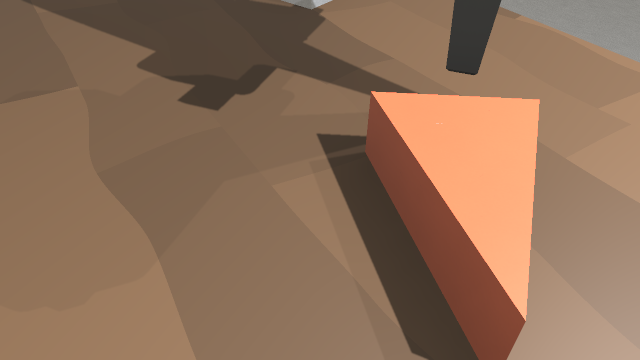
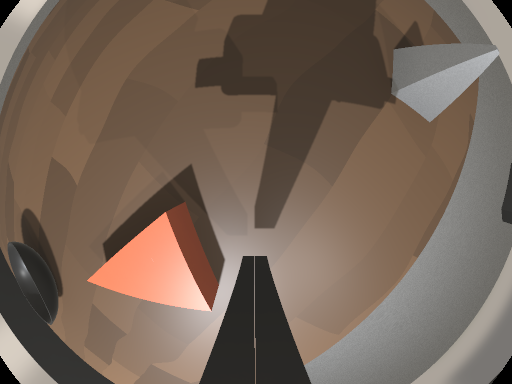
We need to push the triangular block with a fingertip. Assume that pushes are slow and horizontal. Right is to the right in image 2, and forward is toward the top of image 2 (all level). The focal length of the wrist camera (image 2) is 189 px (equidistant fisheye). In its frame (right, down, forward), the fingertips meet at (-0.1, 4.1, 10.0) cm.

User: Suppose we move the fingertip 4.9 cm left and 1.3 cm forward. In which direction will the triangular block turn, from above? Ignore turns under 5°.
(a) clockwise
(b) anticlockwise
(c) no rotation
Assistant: b
